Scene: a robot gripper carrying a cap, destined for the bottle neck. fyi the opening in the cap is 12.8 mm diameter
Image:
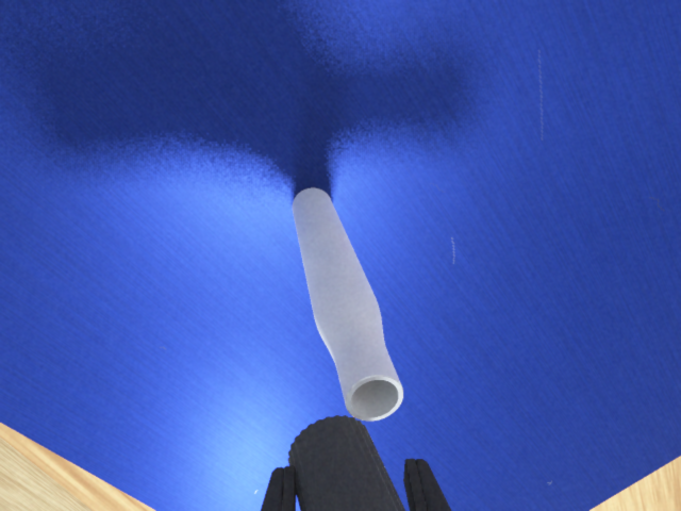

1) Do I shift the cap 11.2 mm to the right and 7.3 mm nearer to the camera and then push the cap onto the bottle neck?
No. Swing the cap's back end 8 deg to the left, pivoting on its leading end. Then make that move, and slide it straight on.
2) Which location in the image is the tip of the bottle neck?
(374, 399)
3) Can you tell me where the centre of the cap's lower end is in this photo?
(329, 448)
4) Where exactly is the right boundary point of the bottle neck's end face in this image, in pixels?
(403, 391)
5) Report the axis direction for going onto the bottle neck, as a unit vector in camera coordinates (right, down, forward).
[-0.17, -0.43, 0.89]
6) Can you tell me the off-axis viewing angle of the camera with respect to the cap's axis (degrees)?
49 deg
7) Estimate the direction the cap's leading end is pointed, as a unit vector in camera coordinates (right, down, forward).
[-0.30, -0.40, 0.87]
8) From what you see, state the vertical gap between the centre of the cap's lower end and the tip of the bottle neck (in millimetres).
2.4 mm
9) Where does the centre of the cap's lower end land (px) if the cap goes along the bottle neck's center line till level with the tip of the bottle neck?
(327, 439)
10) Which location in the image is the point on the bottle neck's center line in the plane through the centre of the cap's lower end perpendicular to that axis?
(377, 407)
